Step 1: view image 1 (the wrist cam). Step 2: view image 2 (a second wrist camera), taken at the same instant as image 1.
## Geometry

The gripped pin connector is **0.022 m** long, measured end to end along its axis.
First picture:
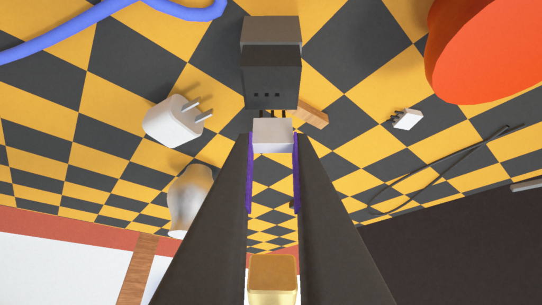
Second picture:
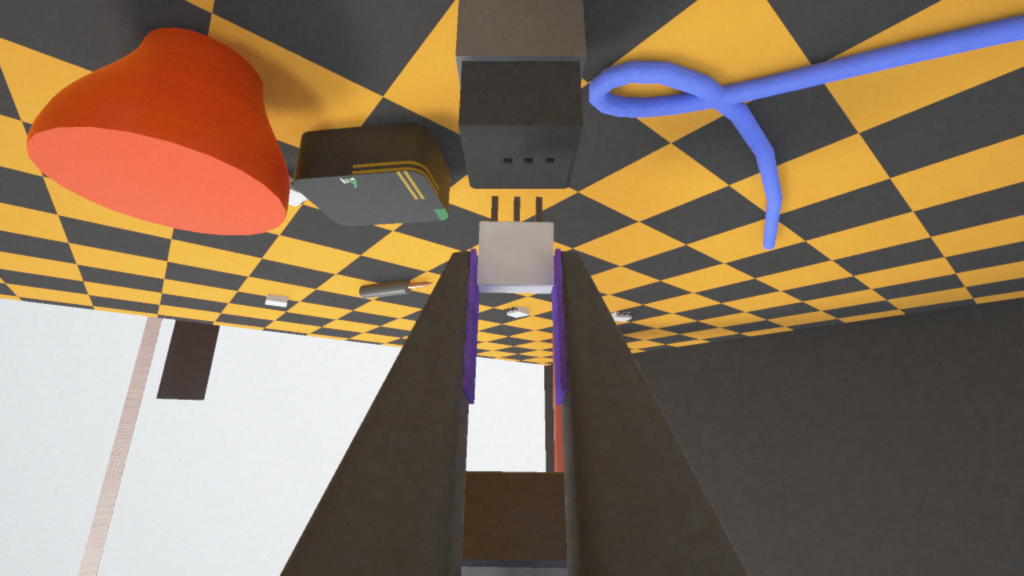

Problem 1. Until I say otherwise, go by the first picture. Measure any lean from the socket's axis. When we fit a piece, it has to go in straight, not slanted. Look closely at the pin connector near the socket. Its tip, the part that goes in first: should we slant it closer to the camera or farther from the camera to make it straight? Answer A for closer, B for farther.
A

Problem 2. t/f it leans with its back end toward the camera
true

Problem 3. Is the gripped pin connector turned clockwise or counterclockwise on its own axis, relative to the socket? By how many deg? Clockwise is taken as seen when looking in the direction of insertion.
0 deg

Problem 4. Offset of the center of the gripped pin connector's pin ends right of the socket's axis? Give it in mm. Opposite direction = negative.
2.9

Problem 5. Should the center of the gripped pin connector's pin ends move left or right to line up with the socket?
Left

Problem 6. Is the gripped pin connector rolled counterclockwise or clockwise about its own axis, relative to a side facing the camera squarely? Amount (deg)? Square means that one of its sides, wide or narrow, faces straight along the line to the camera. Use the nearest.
Clockwise, 1 deg

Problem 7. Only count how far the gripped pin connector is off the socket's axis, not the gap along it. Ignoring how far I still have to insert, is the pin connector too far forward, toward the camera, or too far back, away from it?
It's too far back.

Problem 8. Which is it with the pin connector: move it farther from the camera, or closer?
Move it closer to the camera, 0.7 mm.

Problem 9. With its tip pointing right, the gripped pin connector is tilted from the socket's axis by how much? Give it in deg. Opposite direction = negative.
-1

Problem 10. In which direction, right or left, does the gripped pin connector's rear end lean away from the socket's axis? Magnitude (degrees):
Right, 1 deg
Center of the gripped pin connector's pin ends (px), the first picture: [272, 111]
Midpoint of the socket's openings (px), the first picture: [266, 95]
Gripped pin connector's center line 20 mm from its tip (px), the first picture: [272, 144]
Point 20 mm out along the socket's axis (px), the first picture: [265, 125]
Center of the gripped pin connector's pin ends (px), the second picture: [517, 197]
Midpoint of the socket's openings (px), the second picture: [529, 161]
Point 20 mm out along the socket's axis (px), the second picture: [529, 237]
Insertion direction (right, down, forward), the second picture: [0.01, -0.95, 0.30]
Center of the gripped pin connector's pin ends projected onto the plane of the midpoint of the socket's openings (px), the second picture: [517, 159]
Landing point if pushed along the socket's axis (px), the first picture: [272, 96]
